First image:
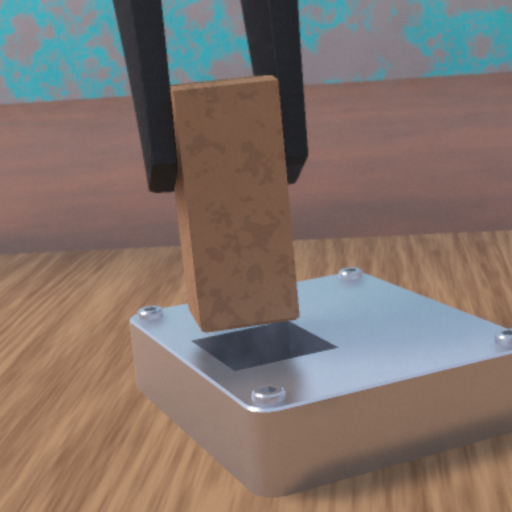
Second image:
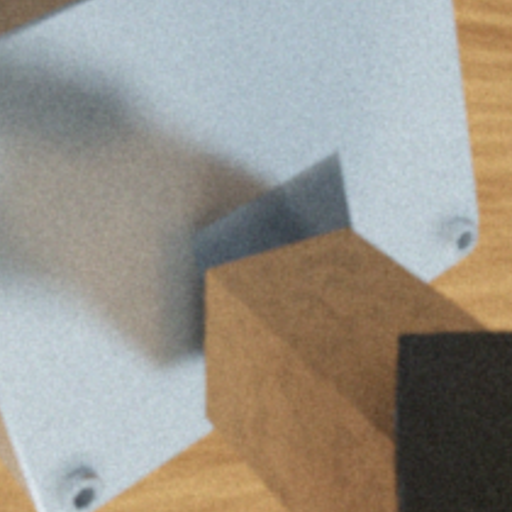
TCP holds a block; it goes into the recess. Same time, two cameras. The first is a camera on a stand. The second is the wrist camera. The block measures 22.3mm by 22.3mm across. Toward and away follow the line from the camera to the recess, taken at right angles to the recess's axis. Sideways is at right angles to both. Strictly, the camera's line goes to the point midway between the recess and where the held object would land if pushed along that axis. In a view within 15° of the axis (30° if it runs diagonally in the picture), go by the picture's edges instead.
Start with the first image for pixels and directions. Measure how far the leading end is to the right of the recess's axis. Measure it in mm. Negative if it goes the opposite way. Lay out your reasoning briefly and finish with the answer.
Leading end at (242, 316), recess at (262, 344)
Gap along the axis ≈ 5.4 mm
Pushed straight in, it lands at (244, 338)
Its miss has a component of 18.2 px left
Scale that way ≈ 4.33 px/mm
Offset = 18.2 / 4.33 = 4.2 mm
Answer: -4.2
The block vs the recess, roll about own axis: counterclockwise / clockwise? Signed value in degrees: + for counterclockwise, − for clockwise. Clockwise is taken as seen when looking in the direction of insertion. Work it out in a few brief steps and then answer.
Across its leading end, its midline runs from (198, 322) to (285, 310)
Matched to the recess, that would run from (201, 324) to (282, 308)
So it's rolled about 14° clockwise
Answer: -14
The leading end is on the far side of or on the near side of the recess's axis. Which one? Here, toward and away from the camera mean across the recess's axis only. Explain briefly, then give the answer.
The first image: leading end at (242, 316), recess at (262, 344)
The second image: leading end at (273, 317), recess at (282, 266)
Let g be the gap along the axis, d the offset away from the first image's camera, and s the offset to the right in the first image
s ≈ -4.2 mm
In the first image it looks 6.7 mm out along the axis: 0.95 g + 0.32 d = 6.7
In the second image it looks 2.8 mm out along the axis: 0.74 g - 0.56 d - 0.38 s = 2.8
Solving: g = 5.4 mm, d = 5.0 mm
Answer: far side
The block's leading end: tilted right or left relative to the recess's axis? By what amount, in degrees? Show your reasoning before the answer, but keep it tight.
Leading end at (242, 316)
50 mm back along its center line: (219, 97)
If it were straight, that would be at (225, 97)
The difference has a component of 5.8 px left
At about 4.56 px/mm, that's 5.8 / 4.56 = 1.3 mm
Its back end leans asin(1.3 / 50) = 1° that way, so its leading end points right
Answer: right, 1°
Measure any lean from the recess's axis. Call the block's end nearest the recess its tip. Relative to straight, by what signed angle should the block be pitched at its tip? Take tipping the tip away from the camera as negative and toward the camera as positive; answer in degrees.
-3°
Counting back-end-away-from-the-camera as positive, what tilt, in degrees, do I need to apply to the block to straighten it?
-3 degrees
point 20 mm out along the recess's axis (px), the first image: (256, 259)
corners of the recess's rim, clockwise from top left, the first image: (190, 340), (287, 320), (339, 347), (234, 371)
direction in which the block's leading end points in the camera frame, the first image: [0.10, 0.97, 0.24]
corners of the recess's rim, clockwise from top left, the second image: (189, 237), (338, 149), (364, 291), (227, 382)
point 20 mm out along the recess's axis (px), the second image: (380, 336)
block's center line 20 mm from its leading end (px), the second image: (366, 402)
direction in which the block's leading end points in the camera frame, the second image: [-0.48, -0.29, 0.83]
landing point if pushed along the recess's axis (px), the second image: (249, 298)
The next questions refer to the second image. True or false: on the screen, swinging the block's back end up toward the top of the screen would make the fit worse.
False
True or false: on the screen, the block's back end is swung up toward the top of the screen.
False
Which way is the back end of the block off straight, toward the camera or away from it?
Toward the camera, by 2°.
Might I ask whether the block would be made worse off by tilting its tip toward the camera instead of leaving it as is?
No
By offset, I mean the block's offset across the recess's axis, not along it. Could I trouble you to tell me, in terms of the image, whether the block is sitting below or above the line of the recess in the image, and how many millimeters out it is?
Below, 6.3 mm
